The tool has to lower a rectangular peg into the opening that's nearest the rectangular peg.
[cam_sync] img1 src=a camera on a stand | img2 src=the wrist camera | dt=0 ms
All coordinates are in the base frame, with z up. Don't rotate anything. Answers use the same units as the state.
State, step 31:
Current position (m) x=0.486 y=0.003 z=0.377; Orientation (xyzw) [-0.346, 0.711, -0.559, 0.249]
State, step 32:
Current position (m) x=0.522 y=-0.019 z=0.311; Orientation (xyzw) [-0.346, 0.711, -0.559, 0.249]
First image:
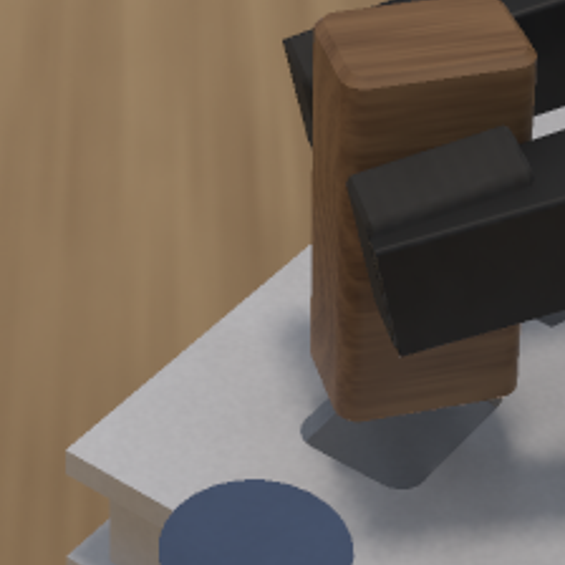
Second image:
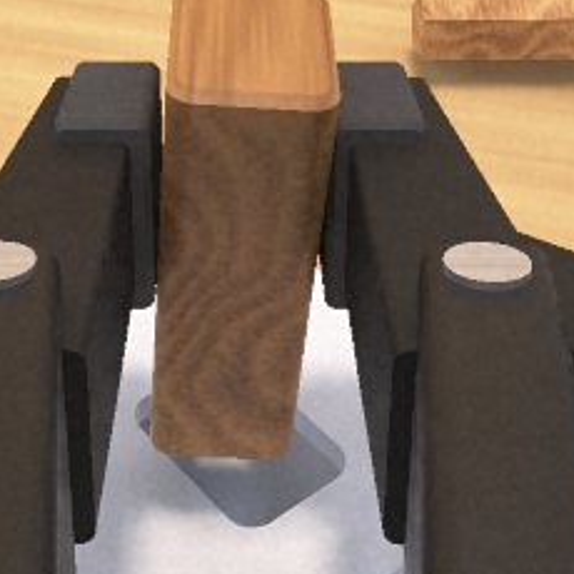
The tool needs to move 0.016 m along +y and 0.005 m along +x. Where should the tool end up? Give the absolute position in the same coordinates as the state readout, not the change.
x=0.527 y=-0.003 z=0.311
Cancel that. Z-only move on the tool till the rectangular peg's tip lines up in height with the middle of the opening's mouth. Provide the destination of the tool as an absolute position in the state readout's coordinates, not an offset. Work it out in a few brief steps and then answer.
Now at x=0.522 y=-0.019 z=0.311
Move by x=0.000 y=0.000 z=-0.006
x: 0.522 + 0.000 = 0.522
y: -0.019 + 0.000 = -0.019
z: 0.311 - 0.006 = 0.305
So: x=0.522 y=-0.019 z=0.305
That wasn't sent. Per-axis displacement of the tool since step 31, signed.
x=0.036 y=-0.022 z=-0.066
